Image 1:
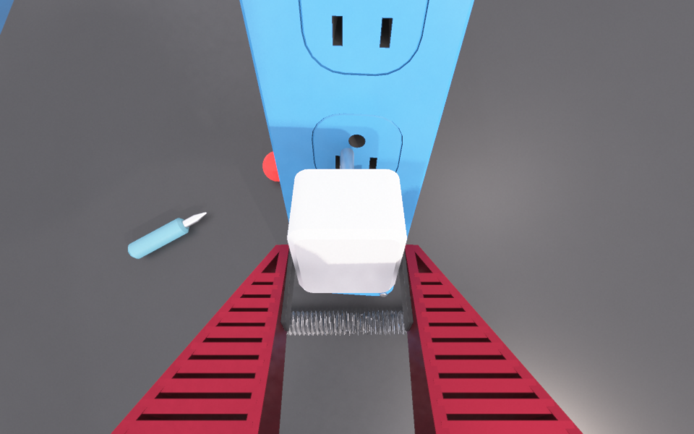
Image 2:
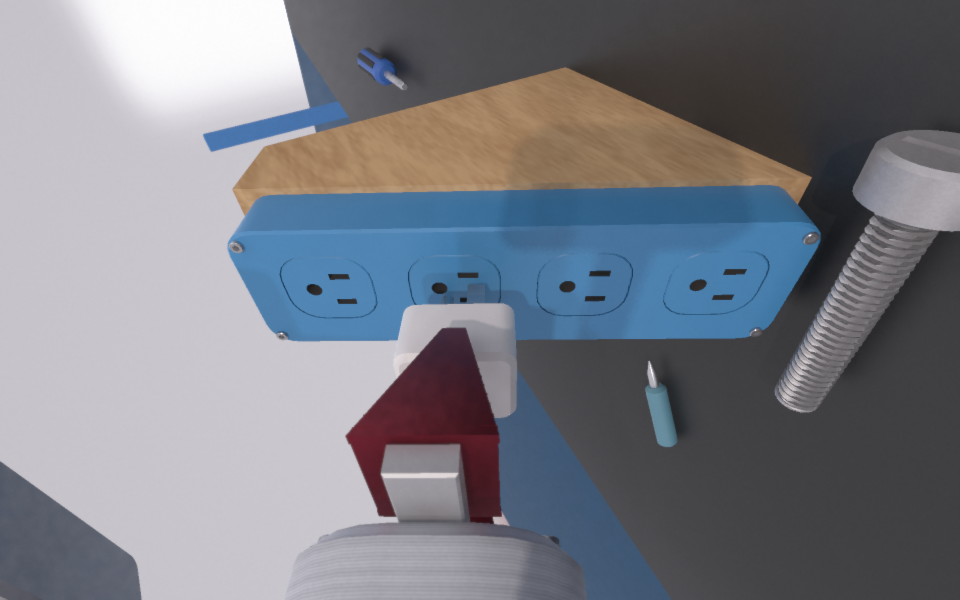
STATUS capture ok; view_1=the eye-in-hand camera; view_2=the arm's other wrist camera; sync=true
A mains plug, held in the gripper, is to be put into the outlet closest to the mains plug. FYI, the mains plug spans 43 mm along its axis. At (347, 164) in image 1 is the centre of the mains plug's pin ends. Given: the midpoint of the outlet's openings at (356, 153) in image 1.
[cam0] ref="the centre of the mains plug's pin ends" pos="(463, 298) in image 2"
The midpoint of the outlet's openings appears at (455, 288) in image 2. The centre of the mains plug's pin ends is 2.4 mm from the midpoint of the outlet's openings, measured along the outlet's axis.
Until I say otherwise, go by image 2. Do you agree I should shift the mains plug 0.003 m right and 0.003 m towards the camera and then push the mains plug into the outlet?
Not yet. That move goes the wrong way. Tilt the mains plug's tail end 4° away from the camera, pivoting on its leading end. Move the mains plug 0.003 m left and 0.003 m towards the camera. Then guide it straight in.
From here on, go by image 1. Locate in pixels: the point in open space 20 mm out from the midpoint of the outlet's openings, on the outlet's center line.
(353, 195)
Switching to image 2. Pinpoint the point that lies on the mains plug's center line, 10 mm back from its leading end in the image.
(462, 317)
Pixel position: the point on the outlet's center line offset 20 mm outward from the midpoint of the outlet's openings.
(451, 328)
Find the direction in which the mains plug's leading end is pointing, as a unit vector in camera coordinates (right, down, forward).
[0.02, -0.66, 0.75]
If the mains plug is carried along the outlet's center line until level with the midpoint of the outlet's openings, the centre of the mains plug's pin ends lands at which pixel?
(464, 294)
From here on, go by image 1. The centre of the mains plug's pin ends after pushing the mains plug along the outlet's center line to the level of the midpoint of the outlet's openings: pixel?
(347, 159)
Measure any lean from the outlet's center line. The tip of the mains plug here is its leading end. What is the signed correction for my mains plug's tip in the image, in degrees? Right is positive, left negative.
4°
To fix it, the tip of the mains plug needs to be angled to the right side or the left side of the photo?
It needs to be angled to the right side.
